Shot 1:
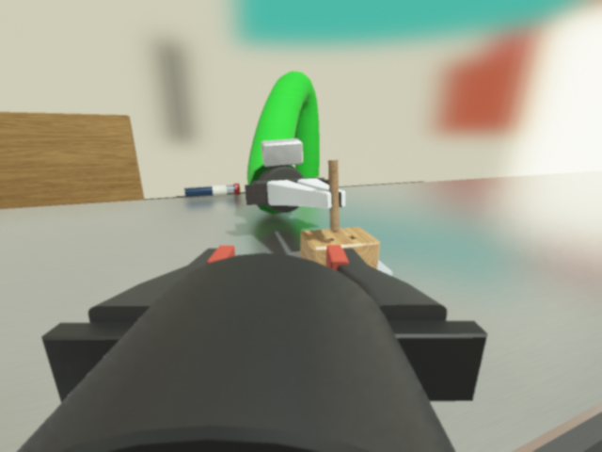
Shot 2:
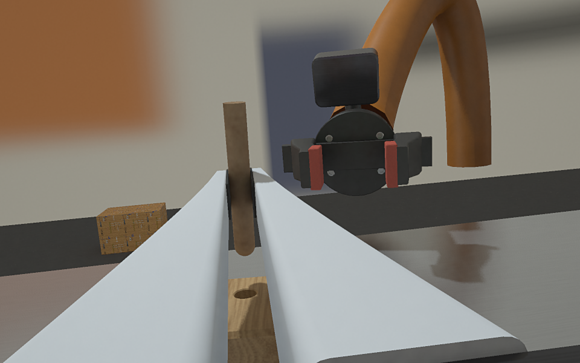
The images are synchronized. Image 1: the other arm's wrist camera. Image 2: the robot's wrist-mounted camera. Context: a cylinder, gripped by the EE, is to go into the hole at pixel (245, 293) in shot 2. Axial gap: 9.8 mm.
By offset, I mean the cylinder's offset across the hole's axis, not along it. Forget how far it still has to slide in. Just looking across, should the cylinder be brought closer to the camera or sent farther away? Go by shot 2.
closer

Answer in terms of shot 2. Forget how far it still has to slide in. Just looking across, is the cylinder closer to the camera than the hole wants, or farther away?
farther away

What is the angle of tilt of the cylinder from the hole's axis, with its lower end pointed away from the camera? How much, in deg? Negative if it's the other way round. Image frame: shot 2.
7.5

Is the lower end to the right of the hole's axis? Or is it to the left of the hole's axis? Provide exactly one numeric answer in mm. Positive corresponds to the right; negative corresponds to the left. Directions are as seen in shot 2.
1
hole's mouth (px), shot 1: (329, 239)
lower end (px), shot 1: (334, 232)
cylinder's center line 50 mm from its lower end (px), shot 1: (333, 165)
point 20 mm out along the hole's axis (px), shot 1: (330, 215)
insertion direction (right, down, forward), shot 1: [-0.01, 0.95, 0.32]
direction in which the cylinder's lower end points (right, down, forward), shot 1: [0.05, 0.98, 0.20]
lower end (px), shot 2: (245, 254)
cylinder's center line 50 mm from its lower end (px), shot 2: (235, 115)
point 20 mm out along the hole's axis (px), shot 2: (240, 236)
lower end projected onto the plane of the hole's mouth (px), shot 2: (247, 280)
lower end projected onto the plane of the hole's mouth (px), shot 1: (334, 244)
